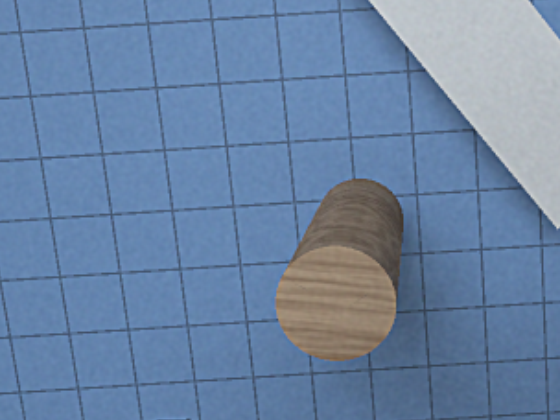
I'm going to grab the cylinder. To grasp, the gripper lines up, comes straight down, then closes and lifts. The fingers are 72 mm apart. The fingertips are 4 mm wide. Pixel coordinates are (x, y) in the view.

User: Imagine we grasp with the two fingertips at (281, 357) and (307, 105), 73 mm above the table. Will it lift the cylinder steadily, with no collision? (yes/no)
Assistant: no
